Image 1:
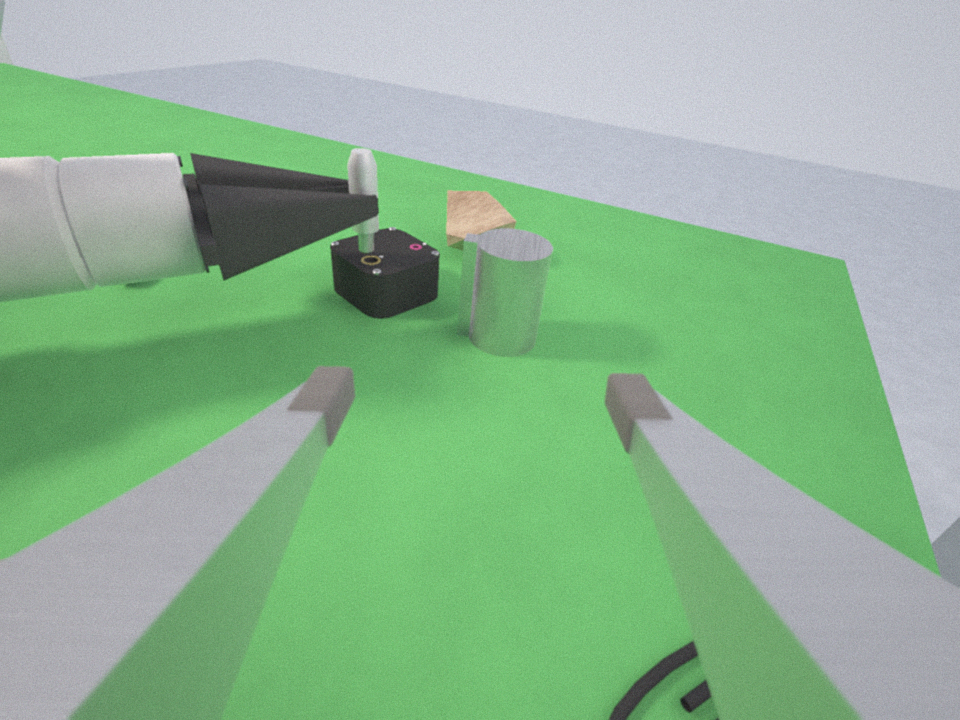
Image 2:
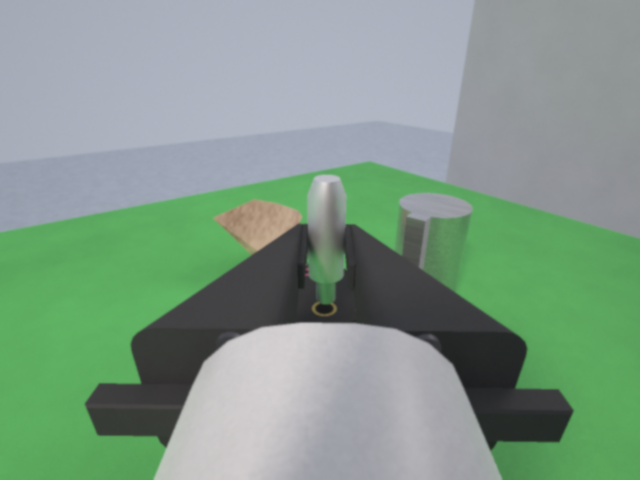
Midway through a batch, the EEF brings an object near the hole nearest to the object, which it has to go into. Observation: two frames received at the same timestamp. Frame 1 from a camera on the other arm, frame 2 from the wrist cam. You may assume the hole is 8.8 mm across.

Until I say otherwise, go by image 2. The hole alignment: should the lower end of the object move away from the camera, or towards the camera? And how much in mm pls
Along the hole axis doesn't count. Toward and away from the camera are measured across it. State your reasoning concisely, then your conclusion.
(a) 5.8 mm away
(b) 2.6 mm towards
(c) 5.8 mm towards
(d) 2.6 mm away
Image 2: bottom at [325, 300], hole at [324, 308]
Image 1: bottom at [366, 251], hole at [371, 260]
Let g be the gap along the axis, d the offset away from image 2's camera, and s the offset to the right in image 2
s ≈ 0.6 mm
In image 2 it looks 3.5 mm out along the axis: 0.8 g + 0.6 d = 3.5
In image 1 it looks -2.3 mm across the axis (right is positive): 0.95 d + 0.3 s = -2.3
Solving: g = 6.3 mm, d = -2.6 mm
=> d
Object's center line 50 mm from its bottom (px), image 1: [362, 162]
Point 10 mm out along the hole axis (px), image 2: [324, 290]
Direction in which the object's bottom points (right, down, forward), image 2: [0.00, 0.90, 0.44]
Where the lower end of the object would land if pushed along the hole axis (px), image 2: [325, 311]
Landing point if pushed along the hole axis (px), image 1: [367, 261]

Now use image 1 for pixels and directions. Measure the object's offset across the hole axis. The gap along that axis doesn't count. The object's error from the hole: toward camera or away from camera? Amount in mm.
Toward camera, 1.3 mm.
